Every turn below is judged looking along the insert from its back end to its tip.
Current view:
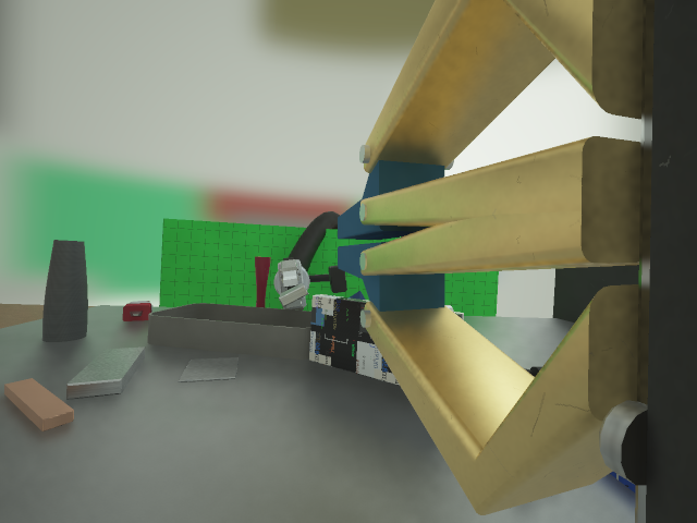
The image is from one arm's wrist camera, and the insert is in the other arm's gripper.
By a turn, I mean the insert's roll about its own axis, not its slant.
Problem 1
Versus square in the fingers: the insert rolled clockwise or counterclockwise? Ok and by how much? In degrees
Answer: 19° clockwise
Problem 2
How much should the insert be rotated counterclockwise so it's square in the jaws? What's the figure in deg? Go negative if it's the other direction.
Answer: 19
